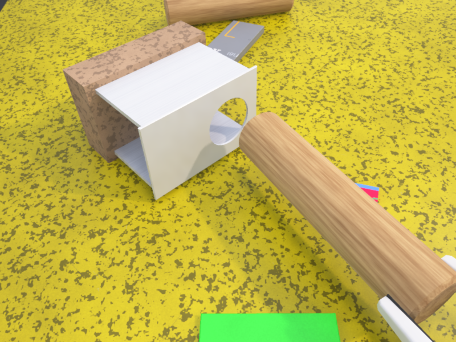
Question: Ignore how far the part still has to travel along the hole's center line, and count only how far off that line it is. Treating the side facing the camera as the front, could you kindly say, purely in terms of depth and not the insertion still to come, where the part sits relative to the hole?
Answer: In front of it
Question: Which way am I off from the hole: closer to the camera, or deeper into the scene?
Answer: Closer to the camera.
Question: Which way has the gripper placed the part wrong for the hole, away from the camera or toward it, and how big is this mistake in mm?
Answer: Toward the camera, 2 mm.
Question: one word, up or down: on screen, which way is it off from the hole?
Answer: up
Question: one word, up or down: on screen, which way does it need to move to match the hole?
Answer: down
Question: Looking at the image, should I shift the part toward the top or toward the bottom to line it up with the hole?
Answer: Shift it toward the bottom of the image.
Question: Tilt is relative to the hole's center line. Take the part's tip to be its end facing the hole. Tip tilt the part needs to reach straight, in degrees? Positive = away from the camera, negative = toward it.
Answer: -8°
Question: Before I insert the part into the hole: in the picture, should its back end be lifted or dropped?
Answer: Lifted
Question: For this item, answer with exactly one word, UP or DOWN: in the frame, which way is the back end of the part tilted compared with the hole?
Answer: DOWN
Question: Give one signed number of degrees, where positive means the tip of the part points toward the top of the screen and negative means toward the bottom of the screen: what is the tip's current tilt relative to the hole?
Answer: 9
